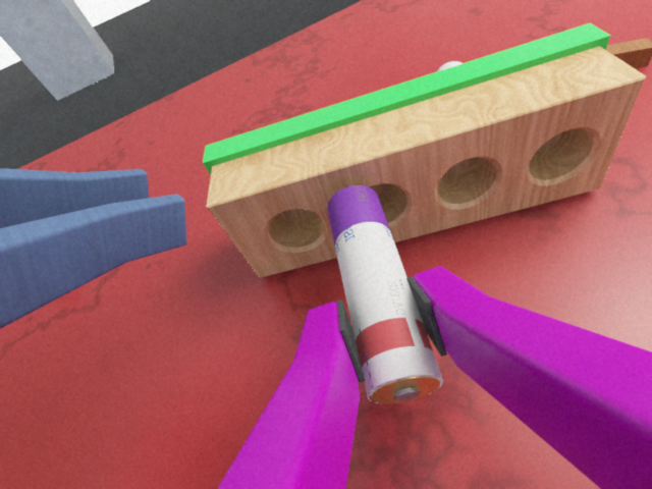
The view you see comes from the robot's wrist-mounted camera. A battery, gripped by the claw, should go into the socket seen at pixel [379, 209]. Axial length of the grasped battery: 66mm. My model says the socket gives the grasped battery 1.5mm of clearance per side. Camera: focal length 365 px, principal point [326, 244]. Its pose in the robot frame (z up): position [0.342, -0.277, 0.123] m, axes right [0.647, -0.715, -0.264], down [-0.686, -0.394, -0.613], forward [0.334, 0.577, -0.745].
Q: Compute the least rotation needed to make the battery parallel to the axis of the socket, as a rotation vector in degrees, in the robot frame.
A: [-1, 0, -2]

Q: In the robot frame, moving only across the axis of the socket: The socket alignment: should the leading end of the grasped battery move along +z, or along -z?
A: -z

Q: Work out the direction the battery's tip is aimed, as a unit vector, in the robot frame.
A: [0.64, 0.77, 0.01]

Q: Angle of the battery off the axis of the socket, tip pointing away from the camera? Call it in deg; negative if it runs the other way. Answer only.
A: -1

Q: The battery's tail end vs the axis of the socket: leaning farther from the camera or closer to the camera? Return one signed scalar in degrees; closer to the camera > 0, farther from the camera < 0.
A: -1

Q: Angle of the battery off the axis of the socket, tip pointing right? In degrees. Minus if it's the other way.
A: -2

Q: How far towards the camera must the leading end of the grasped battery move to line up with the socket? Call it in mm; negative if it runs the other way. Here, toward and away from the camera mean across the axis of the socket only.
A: -8.7

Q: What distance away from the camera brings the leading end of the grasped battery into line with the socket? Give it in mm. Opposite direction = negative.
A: 8.7

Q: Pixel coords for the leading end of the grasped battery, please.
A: [352, 204]

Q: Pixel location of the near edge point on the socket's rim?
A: [374, 188]

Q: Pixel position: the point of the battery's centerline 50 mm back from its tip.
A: [389, 333]

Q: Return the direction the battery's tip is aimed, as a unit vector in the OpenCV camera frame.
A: [-0.14, -0.75, 0.65]

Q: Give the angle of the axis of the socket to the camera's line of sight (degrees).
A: 46 deg

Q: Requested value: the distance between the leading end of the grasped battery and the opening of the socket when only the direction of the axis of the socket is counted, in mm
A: 2.9 mm

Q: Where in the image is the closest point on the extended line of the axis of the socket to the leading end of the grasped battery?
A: [381, 214]

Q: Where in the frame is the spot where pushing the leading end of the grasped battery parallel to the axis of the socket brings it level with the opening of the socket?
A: [351, 199]
